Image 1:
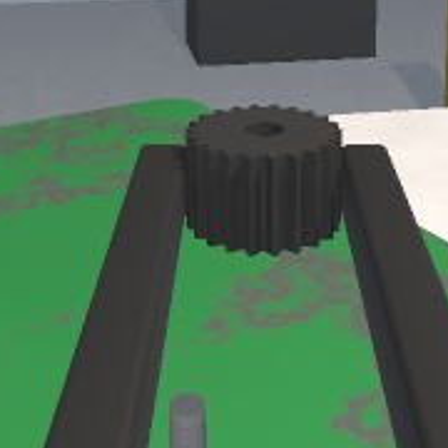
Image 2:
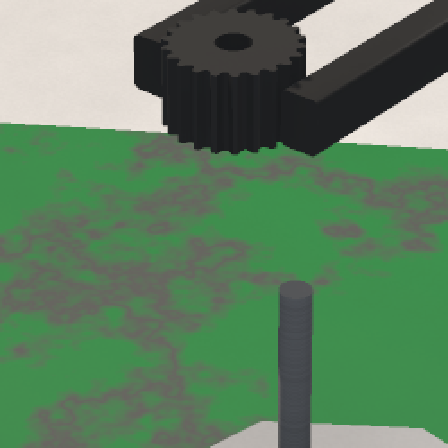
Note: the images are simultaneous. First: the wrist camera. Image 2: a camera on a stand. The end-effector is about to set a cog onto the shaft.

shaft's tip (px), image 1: (187, 404)
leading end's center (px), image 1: (263, 219)
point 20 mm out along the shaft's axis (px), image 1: (186, 279)
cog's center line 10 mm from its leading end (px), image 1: (263, 154)
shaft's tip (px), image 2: (295, 289)
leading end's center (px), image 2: (233, 118)
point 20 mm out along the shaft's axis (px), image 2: (296, 183)
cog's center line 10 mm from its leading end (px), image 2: (233, 63)
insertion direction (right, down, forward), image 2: [0.04, 0.87, 0.50]
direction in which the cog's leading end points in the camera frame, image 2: [0.04, 0.87, 0.50]
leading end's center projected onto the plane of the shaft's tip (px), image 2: (234, 270)
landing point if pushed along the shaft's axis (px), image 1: (263, 397)
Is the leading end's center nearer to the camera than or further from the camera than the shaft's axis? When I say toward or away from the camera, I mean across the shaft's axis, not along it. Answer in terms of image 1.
further
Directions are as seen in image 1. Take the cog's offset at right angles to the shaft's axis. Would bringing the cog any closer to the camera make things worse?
No
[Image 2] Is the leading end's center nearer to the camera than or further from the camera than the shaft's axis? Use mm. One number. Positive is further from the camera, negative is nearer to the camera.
5.7
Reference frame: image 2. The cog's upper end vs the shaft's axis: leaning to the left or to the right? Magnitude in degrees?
0°
